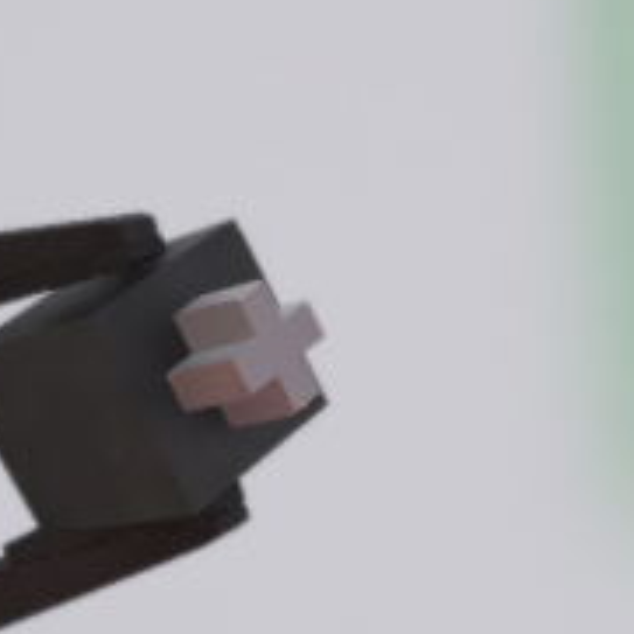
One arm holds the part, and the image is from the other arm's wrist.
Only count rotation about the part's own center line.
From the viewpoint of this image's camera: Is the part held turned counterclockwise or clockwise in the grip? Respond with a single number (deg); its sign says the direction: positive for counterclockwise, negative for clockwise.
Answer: 13

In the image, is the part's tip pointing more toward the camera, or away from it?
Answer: Toward

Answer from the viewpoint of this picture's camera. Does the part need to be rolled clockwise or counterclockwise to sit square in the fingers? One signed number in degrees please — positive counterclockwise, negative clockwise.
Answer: -13
